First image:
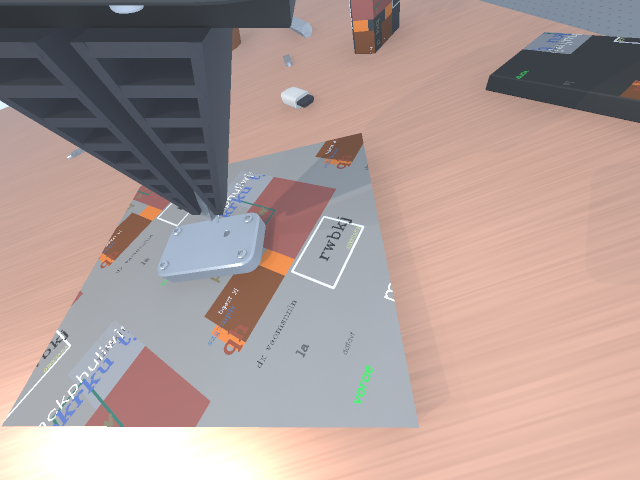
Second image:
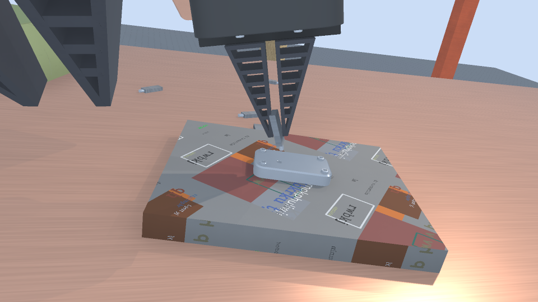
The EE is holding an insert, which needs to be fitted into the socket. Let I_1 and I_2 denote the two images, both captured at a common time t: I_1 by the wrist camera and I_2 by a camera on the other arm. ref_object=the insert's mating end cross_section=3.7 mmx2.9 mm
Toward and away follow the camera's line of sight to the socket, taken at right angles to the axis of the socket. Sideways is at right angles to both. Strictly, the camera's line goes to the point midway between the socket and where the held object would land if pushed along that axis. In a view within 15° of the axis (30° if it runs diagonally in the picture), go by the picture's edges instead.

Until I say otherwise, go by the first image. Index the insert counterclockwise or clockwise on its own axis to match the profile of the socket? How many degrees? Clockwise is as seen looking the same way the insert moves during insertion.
Hard to tell from this view: probably between 15.0 deg clockwise and 33.0 deg counterclockwise. I'd look again from closer, or from another side.

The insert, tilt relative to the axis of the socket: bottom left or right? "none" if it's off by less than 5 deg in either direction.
Left

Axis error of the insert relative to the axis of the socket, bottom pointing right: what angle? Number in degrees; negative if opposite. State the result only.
-20.4
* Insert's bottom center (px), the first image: (214, 222)
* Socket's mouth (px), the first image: (226, 233)
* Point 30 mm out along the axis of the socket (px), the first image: (184, 191)
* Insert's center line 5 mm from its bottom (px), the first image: (212, 214)
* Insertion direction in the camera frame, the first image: [0.24, 0.54, 0.81]
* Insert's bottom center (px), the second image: (282, 149)
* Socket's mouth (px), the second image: (279, 161)
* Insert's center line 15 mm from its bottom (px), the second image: (277, 130)
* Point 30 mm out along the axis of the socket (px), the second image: (287, 121)
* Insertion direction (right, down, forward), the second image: [-0.15, 0.91, 0.40]
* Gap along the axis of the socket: 9.5 mm
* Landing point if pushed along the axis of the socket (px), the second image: (279, 161)
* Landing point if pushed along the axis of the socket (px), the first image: (225, 233)

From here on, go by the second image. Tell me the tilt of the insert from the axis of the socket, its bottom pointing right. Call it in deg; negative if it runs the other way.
20.1
